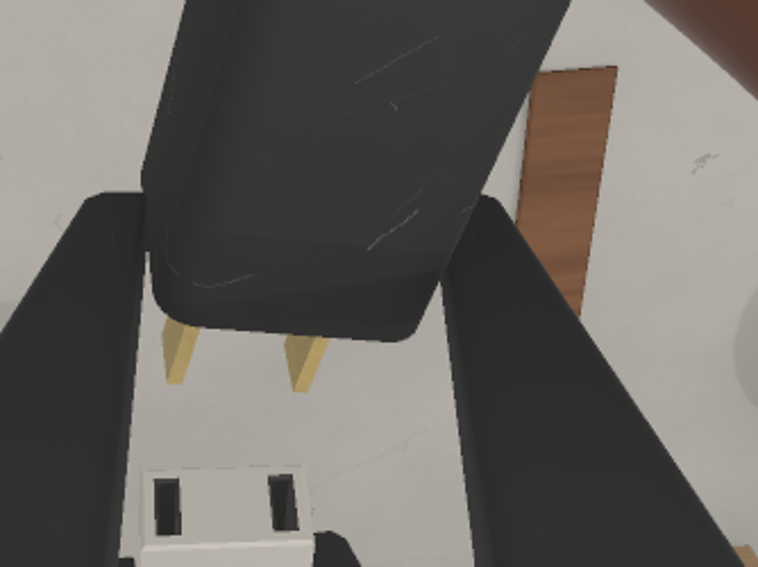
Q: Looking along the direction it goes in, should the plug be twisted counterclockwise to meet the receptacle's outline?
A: No.
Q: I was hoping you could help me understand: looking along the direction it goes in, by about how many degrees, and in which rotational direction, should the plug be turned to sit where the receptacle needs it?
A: 3° clockwise
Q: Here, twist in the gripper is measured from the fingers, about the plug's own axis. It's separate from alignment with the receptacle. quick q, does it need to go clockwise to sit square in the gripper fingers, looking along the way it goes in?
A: yes
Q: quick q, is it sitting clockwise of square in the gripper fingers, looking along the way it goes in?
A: no
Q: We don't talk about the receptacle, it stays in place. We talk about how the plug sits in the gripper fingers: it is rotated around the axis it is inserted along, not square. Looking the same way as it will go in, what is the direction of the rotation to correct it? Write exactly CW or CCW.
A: CW
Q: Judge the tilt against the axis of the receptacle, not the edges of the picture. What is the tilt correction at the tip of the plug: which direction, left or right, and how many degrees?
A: Right, 11°
